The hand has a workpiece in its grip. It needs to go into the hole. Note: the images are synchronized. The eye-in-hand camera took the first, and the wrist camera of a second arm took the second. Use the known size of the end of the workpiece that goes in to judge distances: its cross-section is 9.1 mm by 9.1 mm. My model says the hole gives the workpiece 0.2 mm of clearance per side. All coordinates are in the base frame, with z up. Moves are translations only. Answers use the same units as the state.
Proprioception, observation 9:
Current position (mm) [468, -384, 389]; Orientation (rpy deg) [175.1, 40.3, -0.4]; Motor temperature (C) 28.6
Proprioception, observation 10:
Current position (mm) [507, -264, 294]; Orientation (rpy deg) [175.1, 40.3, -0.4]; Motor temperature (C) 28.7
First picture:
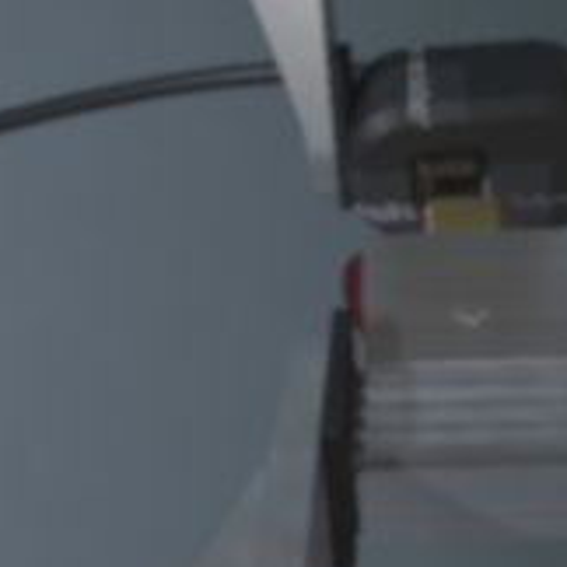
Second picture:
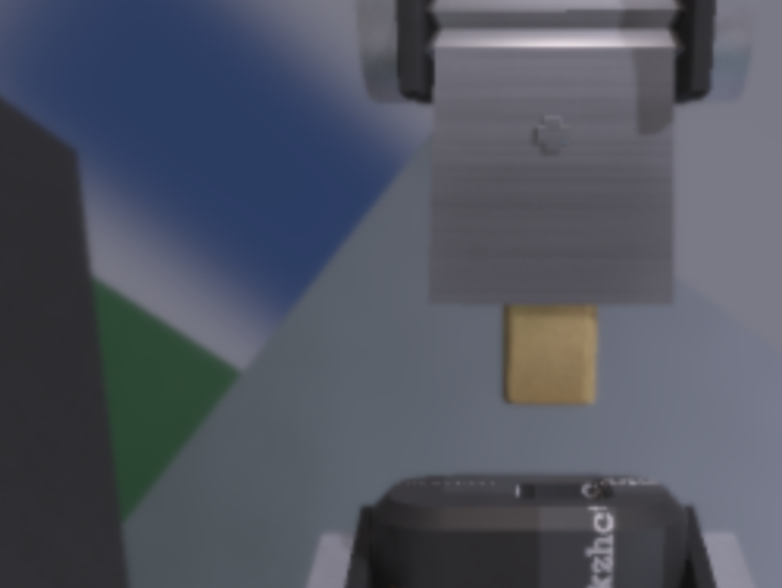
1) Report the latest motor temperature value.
28.7 C
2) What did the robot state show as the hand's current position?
[507, -264, 294]
